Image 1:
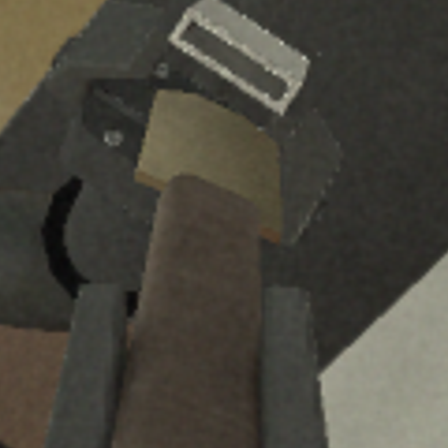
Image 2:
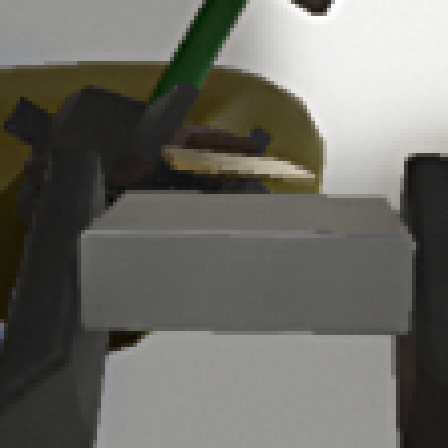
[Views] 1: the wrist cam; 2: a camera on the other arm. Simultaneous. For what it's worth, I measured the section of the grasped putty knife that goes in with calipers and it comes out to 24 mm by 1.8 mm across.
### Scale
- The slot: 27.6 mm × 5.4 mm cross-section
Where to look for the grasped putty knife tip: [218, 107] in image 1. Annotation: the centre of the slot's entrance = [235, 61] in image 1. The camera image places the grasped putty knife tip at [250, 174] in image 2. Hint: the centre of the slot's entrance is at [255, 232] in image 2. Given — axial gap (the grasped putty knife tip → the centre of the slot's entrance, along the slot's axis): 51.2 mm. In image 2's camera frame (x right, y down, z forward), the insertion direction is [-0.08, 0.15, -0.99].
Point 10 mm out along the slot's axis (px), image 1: [230, 68]
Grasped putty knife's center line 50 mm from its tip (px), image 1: [208, 212]
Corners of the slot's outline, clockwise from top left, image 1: [191, 19], [291, 85], [279, 103], [179, 38]
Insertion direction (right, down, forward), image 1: [0.20, -0.42, 0.89]
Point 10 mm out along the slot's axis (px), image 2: [257, 219]
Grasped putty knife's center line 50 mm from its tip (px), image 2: [221, 157]
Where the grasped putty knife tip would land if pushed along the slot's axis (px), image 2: [236, 221]
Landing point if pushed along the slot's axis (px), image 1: [246, 62]
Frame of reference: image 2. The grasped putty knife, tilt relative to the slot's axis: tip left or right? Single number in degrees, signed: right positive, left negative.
8
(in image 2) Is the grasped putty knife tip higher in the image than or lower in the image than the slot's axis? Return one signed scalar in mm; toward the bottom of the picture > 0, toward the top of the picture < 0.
-1.3
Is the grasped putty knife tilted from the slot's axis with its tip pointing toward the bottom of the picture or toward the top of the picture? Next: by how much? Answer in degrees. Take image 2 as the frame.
Up, 2°
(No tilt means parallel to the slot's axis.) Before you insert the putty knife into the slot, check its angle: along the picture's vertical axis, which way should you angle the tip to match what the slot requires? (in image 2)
Down
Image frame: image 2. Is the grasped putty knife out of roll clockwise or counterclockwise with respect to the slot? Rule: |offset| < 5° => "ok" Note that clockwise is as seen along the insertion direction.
Counterclockwise
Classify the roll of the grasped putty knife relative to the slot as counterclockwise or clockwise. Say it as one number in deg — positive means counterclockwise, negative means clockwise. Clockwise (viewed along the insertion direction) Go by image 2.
7
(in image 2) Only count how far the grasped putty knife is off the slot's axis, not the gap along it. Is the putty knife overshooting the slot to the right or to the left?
left
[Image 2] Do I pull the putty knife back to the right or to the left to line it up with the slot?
right
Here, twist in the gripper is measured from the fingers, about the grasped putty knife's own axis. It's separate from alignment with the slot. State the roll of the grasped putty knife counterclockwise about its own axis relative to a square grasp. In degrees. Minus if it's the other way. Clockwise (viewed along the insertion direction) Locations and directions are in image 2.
-25
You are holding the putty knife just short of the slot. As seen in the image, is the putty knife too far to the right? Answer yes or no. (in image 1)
Yes
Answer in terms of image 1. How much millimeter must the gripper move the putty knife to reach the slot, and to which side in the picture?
2.5 mm to the left
